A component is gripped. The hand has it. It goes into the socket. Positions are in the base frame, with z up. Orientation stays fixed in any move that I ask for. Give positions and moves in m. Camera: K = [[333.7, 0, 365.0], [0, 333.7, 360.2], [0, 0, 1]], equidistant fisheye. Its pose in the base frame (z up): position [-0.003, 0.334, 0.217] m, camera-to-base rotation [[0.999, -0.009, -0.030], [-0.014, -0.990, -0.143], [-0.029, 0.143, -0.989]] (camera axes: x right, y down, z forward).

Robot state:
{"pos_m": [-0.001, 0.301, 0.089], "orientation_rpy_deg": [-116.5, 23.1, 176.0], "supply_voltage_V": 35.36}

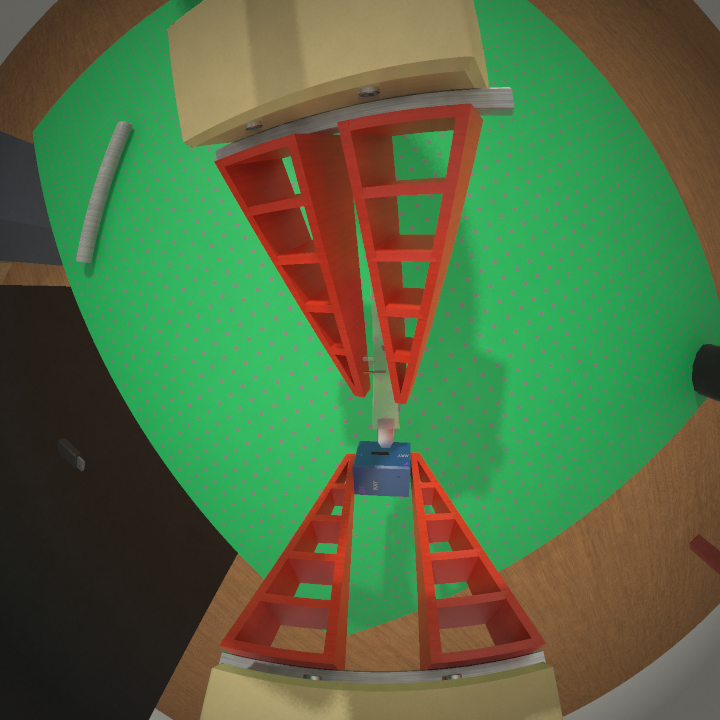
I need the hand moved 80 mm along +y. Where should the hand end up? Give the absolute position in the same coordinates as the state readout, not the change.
[-0.001, 0.381, 0.089]

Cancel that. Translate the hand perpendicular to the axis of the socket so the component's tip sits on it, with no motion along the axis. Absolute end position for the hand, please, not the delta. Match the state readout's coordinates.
[-0.003, 0.301, 0.088]
